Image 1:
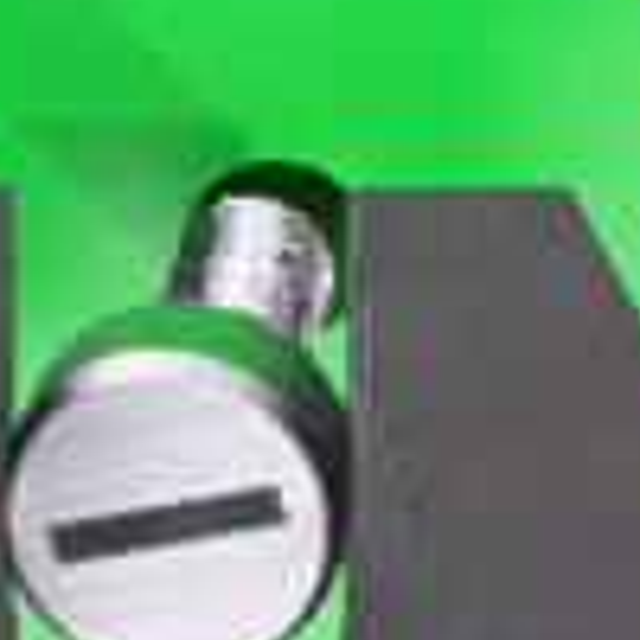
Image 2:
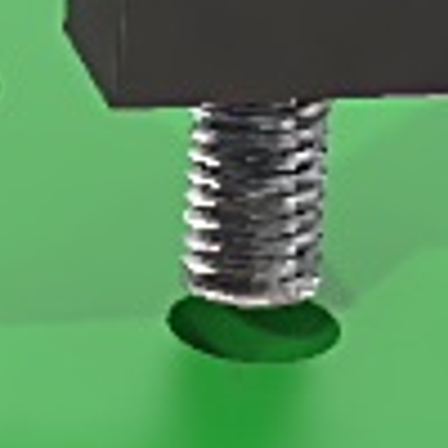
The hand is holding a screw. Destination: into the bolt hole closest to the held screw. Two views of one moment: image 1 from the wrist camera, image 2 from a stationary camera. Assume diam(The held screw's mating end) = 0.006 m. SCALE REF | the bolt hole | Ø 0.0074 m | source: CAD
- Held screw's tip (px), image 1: [255, 268]
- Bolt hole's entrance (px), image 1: [276, 252]
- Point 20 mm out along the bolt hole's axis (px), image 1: [267, 464]
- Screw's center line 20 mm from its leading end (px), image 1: [181, 481]
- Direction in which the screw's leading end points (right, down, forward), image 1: [0.14, -0.23, 0.96]
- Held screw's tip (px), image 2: [248, 286]
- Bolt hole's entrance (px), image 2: [253, 324]
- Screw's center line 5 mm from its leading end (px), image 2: [255, 176]
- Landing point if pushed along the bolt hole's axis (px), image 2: [245, 316]
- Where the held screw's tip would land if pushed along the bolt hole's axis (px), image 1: [256, 254]
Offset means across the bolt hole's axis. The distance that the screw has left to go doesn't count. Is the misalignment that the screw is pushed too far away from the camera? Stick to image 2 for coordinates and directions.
Yes
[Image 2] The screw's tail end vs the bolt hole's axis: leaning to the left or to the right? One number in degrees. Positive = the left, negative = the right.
2
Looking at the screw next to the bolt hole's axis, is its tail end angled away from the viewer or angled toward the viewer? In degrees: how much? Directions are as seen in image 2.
Away, 5 degrees
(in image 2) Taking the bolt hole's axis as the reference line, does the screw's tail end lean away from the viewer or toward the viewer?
Away
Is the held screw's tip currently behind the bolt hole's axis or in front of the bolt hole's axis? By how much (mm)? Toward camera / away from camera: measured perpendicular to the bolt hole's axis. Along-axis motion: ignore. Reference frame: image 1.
Behind, 0.1 mm
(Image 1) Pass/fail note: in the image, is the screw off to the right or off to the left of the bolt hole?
Off to the left
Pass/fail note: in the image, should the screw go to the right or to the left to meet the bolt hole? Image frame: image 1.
To the right
